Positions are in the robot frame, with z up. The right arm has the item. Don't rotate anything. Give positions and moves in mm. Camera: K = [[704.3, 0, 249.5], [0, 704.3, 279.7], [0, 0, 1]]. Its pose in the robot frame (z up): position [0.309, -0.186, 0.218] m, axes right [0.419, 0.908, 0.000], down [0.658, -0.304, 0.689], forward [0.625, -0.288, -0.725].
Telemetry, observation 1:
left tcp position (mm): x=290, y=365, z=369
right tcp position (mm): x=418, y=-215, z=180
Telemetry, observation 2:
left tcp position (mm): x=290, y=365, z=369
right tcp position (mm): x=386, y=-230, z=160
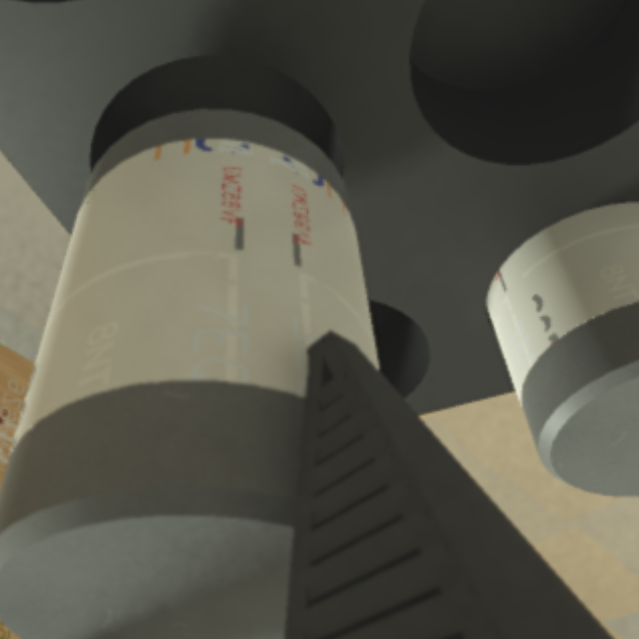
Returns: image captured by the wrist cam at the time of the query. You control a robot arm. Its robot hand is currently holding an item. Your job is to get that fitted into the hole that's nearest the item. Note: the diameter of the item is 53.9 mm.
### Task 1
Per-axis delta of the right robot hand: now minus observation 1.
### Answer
x=-32, y=-15, z=-20
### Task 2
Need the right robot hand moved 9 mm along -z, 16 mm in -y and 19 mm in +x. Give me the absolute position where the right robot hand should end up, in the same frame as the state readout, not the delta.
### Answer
x=405, y=-246, z=151
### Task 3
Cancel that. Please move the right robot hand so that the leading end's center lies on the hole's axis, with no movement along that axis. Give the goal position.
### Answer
x=386, y=-231, z=160
